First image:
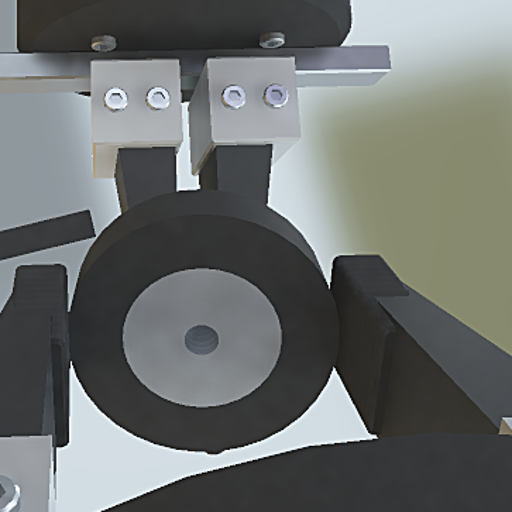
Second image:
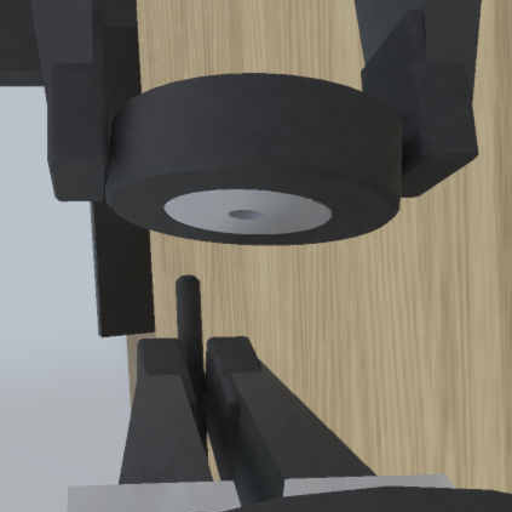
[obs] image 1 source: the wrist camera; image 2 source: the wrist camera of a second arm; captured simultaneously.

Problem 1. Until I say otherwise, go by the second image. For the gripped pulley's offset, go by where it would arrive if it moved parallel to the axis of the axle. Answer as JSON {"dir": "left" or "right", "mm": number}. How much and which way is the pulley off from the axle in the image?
{"dir": "right", "mm": 9.5}

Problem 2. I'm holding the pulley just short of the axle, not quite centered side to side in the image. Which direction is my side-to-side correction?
Leftward.

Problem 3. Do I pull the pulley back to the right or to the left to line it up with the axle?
left

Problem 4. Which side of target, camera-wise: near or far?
Near.

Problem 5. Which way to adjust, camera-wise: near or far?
Far.

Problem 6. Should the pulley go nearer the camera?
No

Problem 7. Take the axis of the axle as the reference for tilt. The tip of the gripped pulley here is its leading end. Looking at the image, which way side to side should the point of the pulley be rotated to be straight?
Right

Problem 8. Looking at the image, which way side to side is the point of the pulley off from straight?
Left

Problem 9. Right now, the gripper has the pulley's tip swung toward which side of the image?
Left
